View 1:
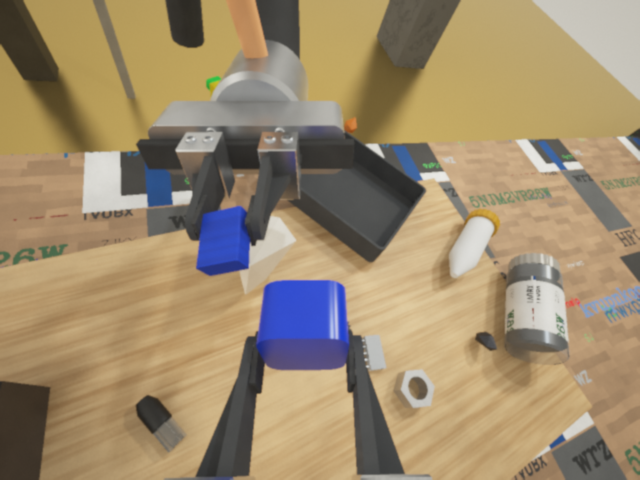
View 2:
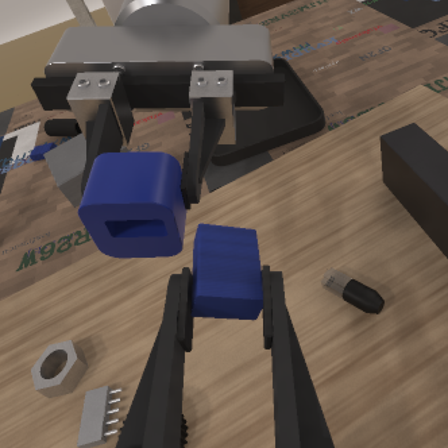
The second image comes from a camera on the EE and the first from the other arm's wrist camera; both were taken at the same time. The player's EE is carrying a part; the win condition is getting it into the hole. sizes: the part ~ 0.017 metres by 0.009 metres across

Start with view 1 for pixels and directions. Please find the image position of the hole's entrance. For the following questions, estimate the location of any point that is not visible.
(301, 299)
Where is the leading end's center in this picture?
(222, 268)
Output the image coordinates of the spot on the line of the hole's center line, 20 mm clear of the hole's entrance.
(303, 256)
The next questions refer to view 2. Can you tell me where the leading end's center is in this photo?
(224, 236)
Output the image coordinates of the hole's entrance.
(137, 228)
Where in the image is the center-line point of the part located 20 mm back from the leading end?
(227, 298)
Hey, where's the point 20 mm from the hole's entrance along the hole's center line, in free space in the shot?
(124, 289)
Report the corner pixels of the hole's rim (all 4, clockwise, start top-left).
(103, 220), (163, 219), (168, 236), (112, 237)
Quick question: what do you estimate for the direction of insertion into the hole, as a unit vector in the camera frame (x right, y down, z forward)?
[-0.03, -0.74, 0.67]
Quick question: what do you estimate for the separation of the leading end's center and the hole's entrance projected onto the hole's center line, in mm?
9 mm
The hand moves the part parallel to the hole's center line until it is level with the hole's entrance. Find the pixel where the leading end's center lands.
(225, 212)
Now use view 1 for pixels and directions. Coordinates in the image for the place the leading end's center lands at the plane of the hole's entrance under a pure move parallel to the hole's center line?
(218, 289)
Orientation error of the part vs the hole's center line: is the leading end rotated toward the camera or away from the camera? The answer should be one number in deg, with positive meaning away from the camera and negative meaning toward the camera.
10
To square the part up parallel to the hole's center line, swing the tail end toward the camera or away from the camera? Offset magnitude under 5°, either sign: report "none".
away
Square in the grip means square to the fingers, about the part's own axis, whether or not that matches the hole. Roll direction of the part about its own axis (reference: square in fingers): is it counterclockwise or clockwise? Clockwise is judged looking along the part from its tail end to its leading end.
clockwise
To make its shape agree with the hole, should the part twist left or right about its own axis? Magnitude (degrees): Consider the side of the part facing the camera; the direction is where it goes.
right, 16°
